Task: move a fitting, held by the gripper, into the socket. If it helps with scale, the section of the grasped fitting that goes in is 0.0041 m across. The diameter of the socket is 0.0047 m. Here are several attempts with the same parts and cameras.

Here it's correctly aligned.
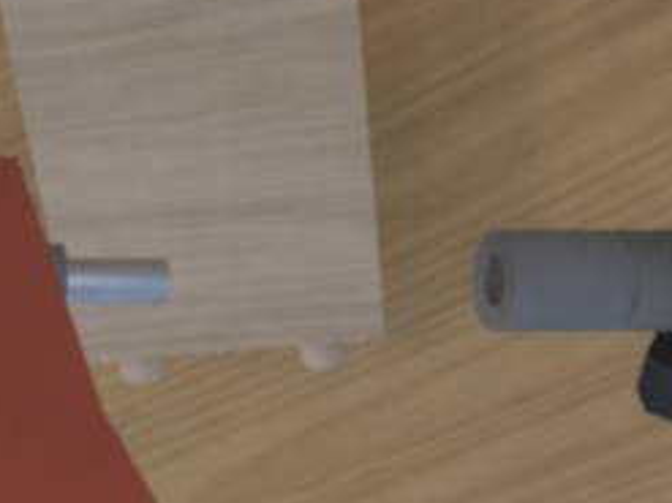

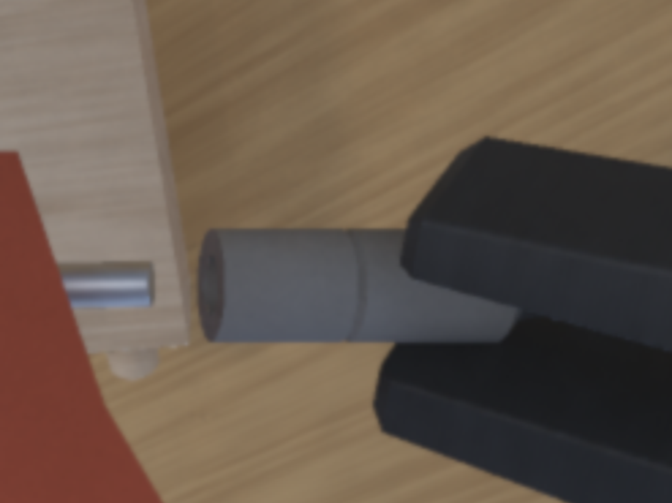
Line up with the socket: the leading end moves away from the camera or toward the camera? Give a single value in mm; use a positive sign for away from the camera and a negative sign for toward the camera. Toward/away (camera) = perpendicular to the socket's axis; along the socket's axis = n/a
-9
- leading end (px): (151, 284)
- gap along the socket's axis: 3 mm

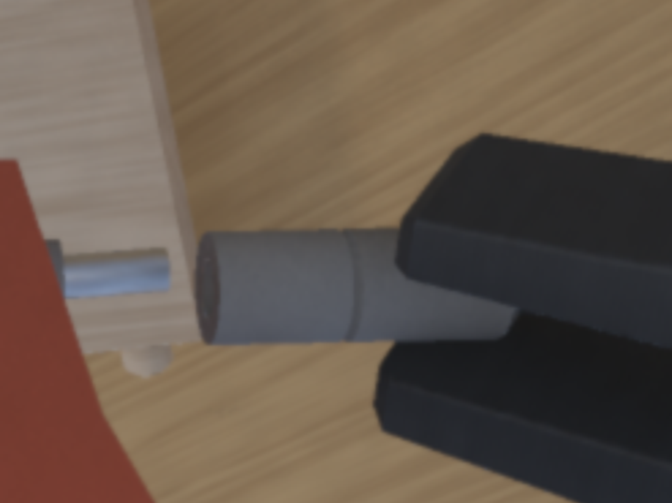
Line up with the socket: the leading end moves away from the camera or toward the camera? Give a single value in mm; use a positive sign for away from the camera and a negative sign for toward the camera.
-15
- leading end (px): (167, 269)
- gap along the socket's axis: 0 mm

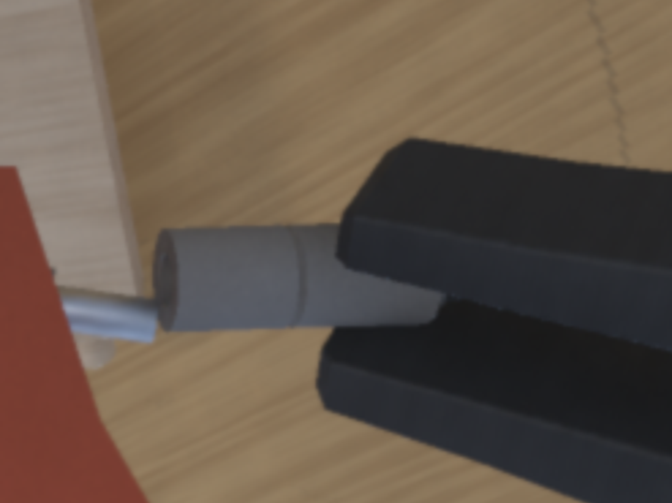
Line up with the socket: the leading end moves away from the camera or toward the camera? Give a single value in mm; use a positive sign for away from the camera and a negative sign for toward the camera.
-2
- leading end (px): (154, 321)
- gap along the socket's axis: 1 mm

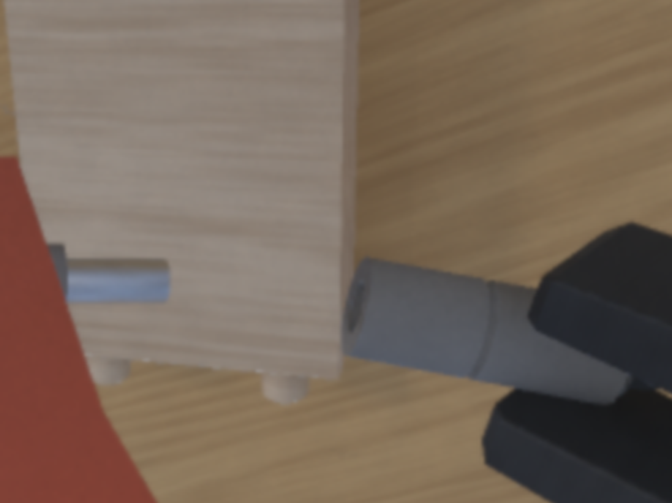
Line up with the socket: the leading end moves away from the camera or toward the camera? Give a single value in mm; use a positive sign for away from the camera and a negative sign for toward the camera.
4
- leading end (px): (165, 281)
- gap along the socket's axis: 18 mm

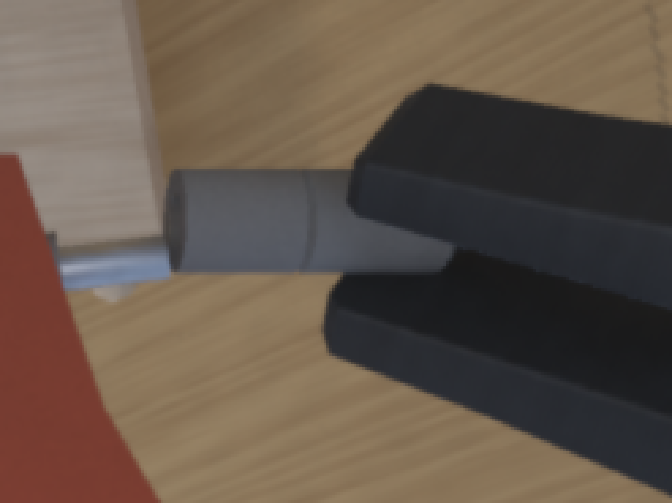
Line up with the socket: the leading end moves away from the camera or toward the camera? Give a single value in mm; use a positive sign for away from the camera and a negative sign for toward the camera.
-1
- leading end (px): (167, 256)
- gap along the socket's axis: 1 mm

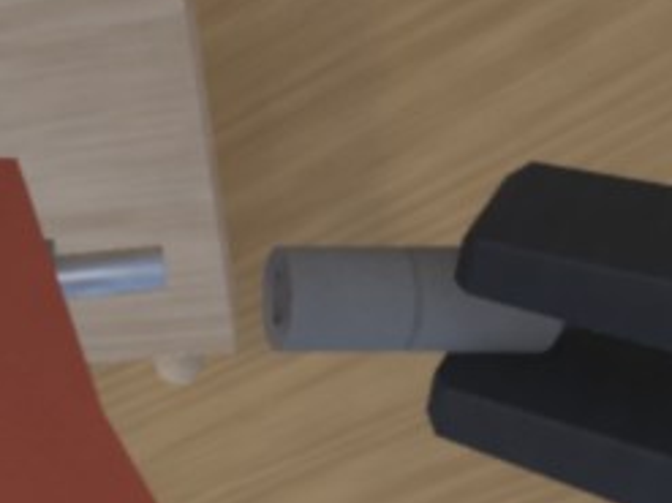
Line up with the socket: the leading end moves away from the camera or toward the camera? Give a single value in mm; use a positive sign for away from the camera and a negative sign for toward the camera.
-2
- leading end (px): (164, 267)
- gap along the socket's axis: 9 mm

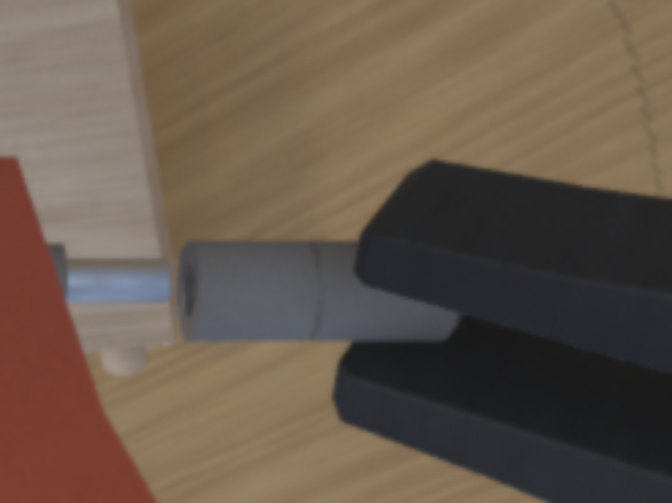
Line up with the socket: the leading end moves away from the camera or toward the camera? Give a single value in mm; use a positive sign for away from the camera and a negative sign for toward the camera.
1
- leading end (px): (165, 281)
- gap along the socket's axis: 2 mm
